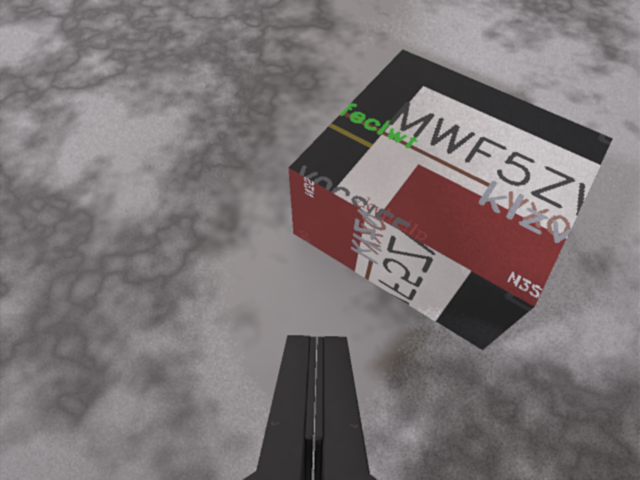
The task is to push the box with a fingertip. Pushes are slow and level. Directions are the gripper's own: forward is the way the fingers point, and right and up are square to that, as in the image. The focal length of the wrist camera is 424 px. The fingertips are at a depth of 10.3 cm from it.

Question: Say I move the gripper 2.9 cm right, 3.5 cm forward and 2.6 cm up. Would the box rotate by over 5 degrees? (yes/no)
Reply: no
